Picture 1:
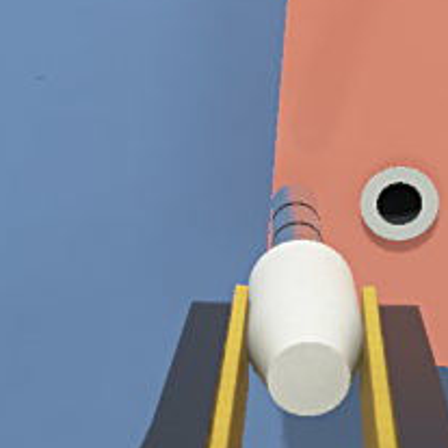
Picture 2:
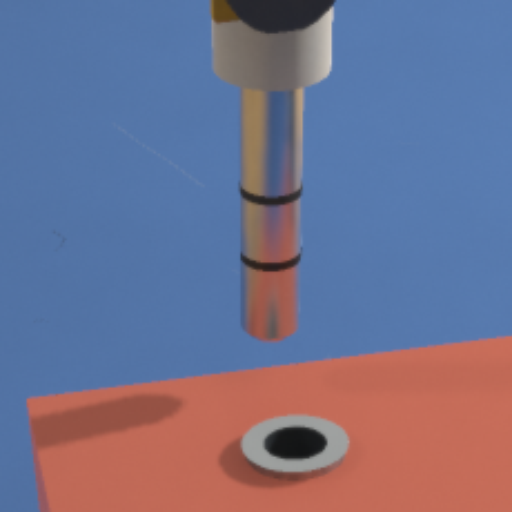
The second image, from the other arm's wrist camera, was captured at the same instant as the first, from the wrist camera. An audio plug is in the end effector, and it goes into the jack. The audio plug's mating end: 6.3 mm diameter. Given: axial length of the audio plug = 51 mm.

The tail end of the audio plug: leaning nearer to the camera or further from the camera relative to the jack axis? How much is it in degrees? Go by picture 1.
nearer, 1 degree
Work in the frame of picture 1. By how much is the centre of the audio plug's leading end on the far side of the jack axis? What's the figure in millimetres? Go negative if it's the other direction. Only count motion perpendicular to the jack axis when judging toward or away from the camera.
-3.3
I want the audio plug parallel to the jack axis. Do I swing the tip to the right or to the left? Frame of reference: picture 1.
right
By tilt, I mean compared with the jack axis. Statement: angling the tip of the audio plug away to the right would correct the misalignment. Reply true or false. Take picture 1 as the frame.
true
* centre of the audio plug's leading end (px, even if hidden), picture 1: [294, 203]
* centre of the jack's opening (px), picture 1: [399, 203]
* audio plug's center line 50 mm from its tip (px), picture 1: [308, 375]
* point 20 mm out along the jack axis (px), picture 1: [411, 259]
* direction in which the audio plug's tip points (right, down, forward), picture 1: [-0.04, -0.31, 0.95]
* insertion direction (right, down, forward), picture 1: [0.00, -0.33, 0.94]
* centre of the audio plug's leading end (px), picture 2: [270, 331]
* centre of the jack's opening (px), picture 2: [295, 443]
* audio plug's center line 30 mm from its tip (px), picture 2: [271, 66]
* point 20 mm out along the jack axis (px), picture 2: [290, 267]
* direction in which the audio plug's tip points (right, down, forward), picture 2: [-0.01, 0.79, 0.62]
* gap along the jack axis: 5.0 mm
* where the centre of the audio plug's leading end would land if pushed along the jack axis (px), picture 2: [271, 371]
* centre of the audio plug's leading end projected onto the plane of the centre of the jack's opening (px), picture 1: [294, 191]
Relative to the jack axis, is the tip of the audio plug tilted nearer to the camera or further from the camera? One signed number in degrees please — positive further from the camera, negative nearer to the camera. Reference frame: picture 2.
2
